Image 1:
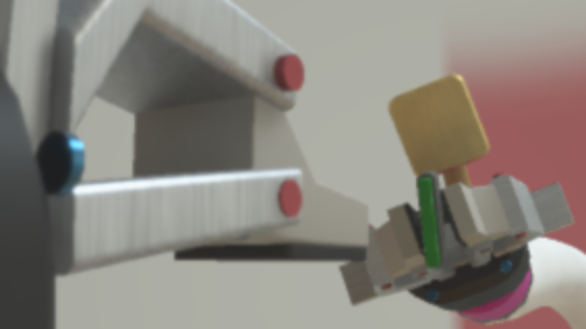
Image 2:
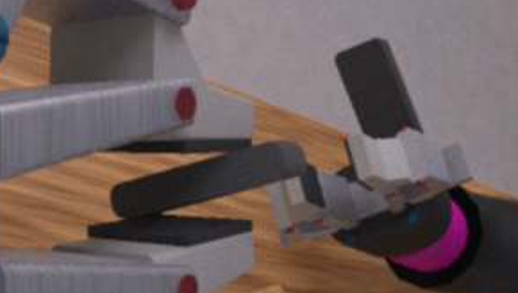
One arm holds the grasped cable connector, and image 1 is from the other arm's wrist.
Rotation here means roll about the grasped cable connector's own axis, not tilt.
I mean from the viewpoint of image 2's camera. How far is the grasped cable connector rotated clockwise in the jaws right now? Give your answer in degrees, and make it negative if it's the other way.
-15
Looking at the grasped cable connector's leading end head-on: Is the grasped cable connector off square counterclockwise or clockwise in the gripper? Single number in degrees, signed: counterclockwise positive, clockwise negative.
-15
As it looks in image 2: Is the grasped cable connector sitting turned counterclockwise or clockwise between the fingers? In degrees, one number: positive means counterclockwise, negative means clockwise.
15
